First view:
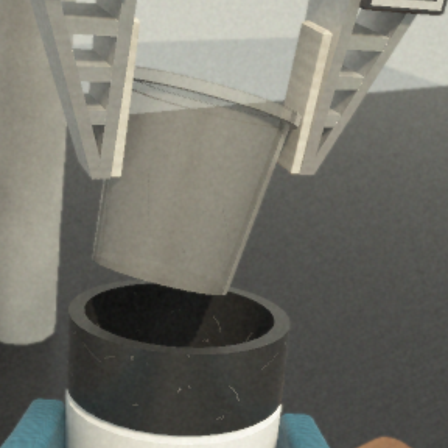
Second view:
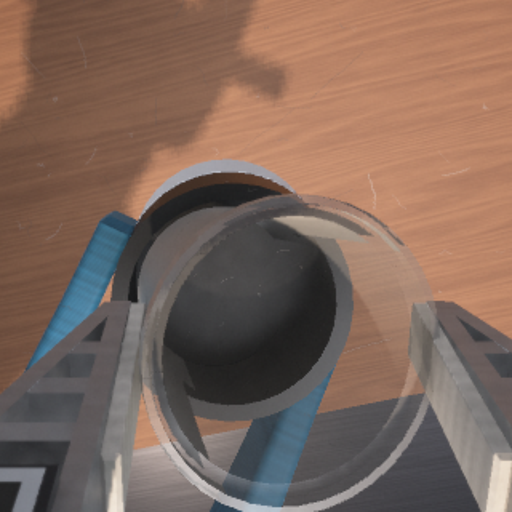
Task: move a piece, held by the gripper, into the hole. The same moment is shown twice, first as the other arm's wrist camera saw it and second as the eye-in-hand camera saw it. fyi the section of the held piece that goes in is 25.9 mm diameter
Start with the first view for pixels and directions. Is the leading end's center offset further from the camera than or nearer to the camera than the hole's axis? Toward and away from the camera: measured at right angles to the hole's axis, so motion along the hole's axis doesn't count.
further

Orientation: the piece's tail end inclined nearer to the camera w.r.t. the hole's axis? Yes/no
no

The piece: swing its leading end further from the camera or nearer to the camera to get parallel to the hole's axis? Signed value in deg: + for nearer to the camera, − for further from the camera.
-10

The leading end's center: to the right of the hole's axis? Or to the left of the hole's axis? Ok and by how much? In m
left, 0.0041 m

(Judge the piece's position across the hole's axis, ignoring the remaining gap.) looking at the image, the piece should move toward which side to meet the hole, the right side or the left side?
the right side

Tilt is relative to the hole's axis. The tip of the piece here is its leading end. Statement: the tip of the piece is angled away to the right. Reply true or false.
false

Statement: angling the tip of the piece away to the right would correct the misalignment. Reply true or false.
true
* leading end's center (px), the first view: (159,275)
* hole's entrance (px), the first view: (179,311)
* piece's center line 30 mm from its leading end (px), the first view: (200,116)
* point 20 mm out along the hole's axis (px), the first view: (187,205)
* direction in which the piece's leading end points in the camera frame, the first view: [-0.25, 0.96, 0.12]
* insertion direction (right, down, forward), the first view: [-0.07, 0.95, 0.30]
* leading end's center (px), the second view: (218,288)
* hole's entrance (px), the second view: (232,303)
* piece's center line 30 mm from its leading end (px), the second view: (285,343)
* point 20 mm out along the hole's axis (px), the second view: (238,349)
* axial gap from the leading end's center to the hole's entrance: 0.0059 m
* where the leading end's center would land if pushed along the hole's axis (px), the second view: (217,277)
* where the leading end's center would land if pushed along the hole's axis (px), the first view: (158,305)

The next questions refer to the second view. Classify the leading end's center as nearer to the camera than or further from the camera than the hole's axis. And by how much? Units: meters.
nearer, 0.0046 m

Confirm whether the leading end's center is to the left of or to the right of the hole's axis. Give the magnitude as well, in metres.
left, 0.0020 m

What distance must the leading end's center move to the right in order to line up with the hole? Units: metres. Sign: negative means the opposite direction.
0.0020
